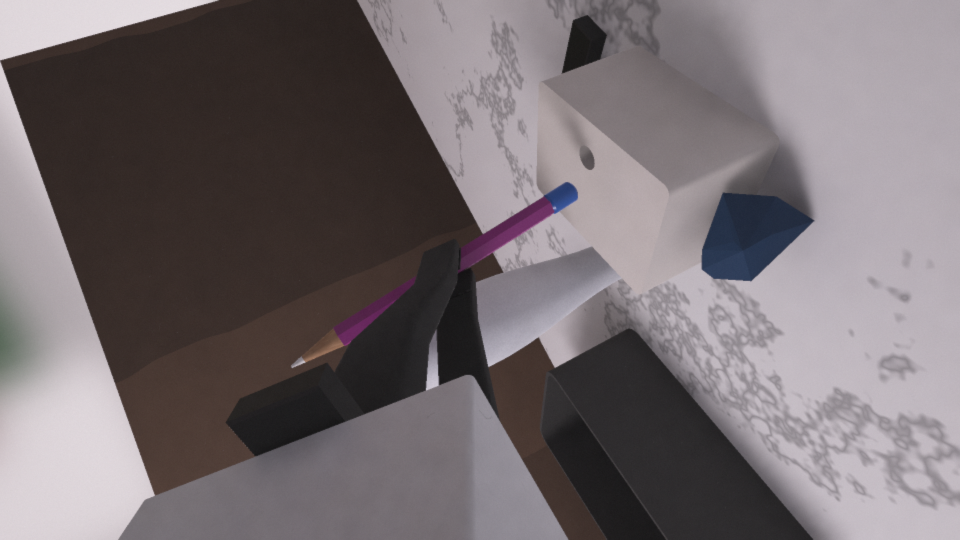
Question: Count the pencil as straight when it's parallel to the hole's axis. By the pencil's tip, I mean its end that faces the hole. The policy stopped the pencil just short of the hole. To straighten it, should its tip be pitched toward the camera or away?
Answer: Its tip should be pitched away from the camera.
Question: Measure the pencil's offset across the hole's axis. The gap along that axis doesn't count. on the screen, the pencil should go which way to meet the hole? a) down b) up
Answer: b
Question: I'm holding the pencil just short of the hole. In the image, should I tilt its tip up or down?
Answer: Down
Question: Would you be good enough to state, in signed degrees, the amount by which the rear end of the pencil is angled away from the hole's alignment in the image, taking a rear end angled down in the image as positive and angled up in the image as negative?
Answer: +7.8°
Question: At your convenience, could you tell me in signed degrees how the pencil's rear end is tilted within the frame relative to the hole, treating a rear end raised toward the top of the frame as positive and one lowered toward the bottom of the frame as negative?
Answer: -7.8°
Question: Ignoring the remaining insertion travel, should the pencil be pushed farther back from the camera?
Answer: Yes.
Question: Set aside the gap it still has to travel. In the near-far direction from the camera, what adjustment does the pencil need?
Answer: Move it farther from the camera.
